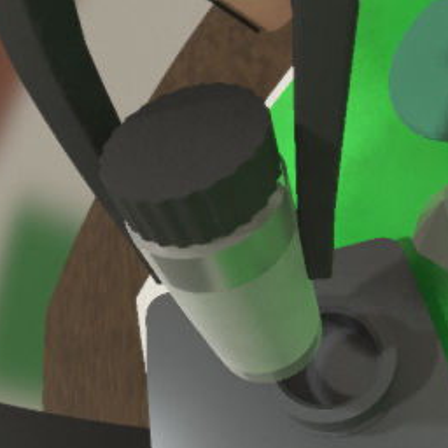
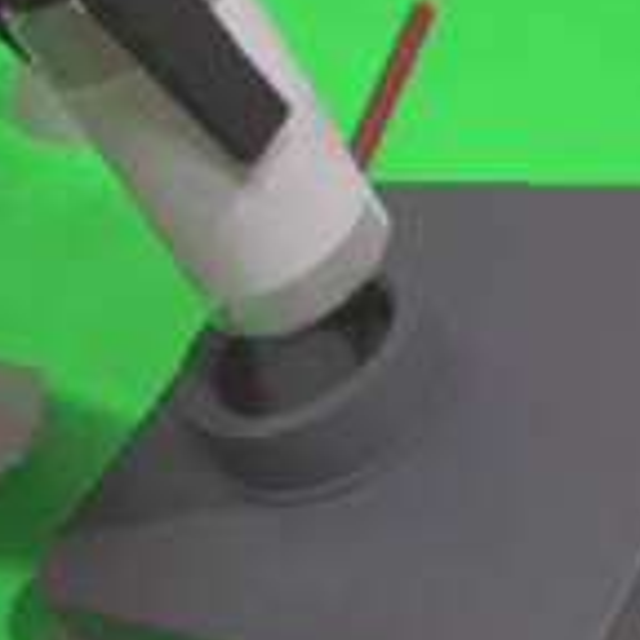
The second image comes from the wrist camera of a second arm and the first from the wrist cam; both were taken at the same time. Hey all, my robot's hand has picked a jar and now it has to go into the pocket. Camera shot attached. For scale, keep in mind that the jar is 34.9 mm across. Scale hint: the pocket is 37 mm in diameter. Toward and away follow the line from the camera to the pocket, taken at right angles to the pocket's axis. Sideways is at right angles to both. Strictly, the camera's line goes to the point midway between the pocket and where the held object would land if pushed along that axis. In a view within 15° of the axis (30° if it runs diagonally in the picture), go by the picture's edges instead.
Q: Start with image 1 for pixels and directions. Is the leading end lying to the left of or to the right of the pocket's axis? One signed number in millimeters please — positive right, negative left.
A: -15
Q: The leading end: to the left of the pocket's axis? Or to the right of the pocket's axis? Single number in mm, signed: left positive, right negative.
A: 15
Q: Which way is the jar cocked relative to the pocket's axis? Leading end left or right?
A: Left
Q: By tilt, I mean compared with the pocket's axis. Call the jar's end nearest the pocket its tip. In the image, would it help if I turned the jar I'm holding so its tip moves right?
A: Yes
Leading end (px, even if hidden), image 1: (269, 334)
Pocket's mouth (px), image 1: (326, 354)
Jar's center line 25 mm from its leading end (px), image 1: (250, 295)
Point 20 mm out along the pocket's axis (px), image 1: (317, 331)
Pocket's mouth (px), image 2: (296, 336)
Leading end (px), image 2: (302, 273)
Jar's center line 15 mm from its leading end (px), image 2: (261, 209)
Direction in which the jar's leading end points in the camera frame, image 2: [0.53, 0.71, 0.46]
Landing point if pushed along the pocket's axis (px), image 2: (352, 355)
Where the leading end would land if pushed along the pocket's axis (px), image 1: (282, 357)
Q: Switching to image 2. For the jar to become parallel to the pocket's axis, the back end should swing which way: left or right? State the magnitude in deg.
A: Right, 1°
